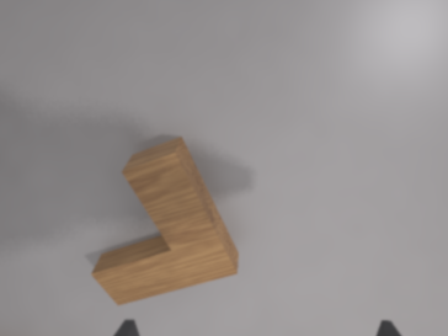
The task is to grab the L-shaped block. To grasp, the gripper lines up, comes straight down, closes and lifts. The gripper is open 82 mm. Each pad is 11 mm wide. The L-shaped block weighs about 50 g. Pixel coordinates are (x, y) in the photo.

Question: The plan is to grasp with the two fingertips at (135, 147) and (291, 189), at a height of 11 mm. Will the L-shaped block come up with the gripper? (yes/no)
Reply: no
